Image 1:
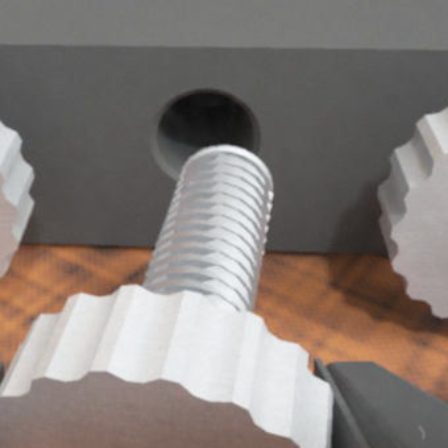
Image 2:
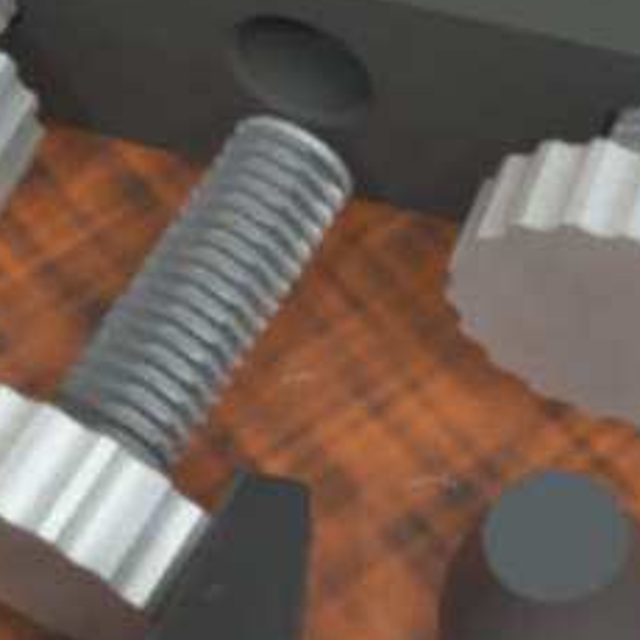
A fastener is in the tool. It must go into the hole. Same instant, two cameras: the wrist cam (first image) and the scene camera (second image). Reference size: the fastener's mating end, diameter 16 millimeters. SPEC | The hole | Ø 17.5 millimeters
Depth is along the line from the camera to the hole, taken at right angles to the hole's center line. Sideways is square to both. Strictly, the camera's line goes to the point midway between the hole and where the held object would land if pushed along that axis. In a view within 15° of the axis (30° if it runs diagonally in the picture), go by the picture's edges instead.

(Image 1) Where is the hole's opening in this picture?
(205,140)
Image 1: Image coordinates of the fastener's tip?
(226,183)
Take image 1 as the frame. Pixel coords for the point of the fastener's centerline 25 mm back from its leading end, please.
(200,284)
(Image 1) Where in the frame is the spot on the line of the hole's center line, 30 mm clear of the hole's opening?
(201,239)
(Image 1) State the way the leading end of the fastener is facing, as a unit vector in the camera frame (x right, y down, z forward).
[0.22, -0.66, 0.72]
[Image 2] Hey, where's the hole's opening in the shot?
(299,71)
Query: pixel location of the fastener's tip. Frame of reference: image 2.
(296,157)
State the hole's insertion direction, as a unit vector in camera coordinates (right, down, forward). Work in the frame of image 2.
[0.29, -0.77, 0.57]
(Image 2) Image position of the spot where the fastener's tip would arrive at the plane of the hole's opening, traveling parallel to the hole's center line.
(331,90)
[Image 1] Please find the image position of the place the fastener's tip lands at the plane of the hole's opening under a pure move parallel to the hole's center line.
(226,151)
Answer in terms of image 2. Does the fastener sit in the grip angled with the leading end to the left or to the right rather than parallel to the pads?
right
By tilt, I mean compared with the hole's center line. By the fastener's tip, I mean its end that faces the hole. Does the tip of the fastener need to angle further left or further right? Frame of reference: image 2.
Further left
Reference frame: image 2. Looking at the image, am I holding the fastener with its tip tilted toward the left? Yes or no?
No
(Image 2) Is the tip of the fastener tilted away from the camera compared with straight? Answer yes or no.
no
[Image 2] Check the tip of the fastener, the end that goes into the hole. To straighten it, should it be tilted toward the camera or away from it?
Away from it
